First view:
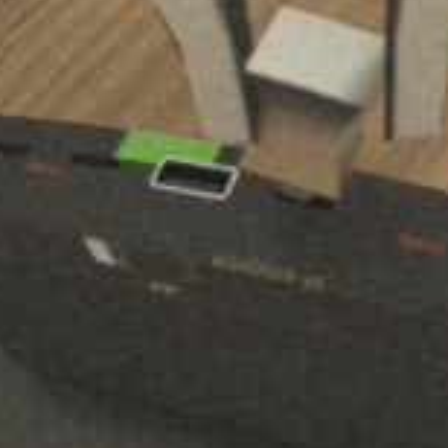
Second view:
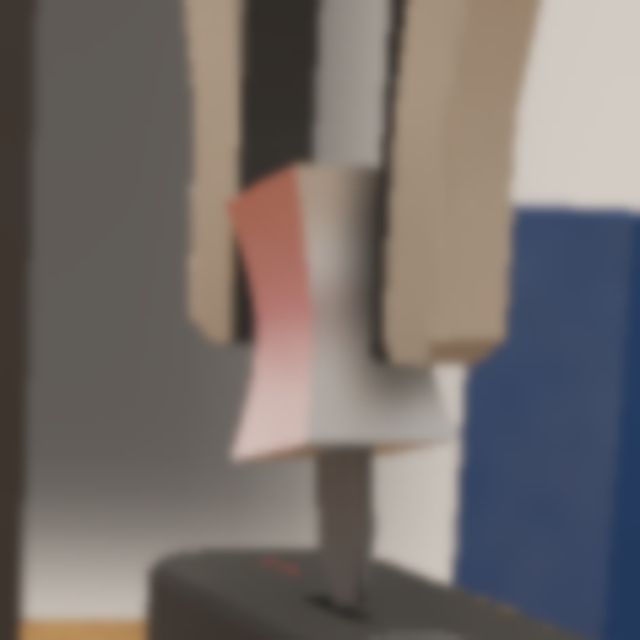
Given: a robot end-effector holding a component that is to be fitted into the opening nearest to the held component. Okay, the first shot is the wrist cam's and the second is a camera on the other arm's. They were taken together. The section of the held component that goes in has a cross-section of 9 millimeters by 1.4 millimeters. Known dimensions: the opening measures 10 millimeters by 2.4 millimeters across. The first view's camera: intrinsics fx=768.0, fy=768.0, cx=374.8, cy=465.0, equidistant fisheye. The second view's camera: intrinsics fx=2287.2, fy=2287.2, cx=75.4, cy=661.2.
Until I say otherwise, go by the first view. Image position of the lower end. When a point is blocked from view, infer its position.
(294, 195)
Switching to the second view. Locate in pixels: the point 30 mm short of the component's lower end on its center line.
(335, 214)
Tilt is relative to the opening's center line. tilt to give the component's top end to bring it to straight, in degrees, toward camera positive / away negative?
+10.3°
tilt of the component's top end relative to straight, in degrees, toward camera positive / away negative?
-10.3°
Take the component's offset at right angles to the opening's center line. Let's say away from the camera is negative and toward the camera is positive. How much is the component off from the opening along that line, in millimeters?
+1.3 mm
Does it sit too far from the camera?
No.
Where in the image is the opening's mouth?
(338, 608)
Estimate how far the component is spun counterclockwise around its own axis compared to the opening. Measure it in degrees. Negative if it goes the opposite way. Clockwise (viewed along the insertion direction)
-0.1
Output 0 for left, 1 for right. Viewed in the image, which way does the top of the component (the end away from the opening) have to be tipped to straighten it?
1
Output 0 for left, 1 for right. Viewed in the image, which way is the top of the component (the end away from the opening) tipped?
0
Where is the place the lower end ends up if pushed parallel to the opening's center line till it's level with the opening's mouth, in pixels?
(347, 611)
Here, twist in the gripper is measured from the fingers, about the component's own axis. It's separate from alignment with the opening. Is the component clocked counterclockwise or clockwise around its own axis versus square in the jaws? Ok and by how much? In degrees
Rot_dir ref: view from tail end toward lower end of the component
clockwise, 16.7°
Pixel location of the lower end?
(348, 604)
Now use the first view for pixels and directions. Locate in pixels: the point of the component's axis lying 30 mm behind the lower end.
(320, 65)
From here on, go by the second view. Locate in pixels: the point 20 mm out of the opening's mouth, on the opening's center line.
(352, 349)
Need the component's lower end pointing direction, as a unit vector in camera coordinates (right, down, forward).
[0.04, 1.00, 0.02]
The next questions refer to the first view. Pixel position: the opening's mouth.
(304, 198)
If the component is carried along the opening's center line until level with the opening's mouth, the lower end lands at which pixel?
(295, 197)
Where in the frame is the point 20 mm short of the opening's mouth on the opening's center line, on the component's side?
(292, 112)
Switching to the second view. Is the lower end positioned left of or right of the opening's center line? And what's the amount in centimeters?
right, 0.07 cm
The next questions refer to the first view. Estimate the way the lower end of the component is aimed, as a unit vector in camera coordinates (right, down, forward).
[-0.19, 0.24, 0.95]
